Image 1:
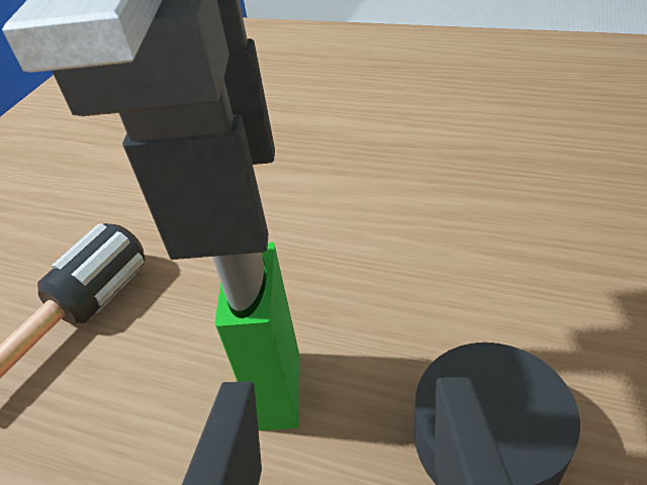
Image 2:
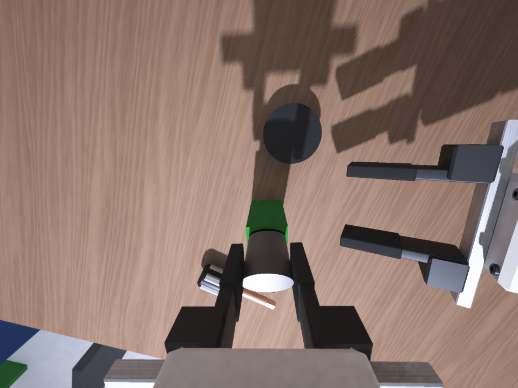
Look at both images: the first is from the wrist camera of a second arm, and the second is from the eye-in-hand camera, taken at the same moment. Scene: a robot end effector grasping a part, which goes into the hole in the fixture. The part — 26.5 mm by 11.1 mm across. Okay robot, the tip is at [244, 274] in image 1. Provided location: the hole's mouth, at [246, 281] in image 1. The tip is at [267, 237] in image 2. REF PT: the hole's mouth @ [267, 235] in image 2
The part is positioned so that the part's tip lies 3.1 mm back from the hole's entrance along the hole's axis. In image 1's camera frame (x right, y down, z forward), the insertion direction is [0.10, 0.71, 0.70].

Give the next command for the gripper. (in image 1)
It's lined up and straight, so guide it straight in.
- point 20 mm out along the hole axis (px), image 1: [231, 230]
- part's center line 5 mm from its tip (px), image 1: [240, 261]
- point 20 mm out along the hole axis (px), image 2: [267, 251]
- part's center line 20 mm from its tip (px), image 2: [267, 254]
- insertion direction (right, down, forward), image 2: [0.03, -0.29, 0.96]
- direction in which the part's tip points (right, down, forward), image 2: [0.04, -0.29, 0.96]
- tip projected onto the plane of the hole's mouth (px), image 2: [267, 235]
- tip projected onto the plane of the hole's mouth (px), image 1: [246, 281]
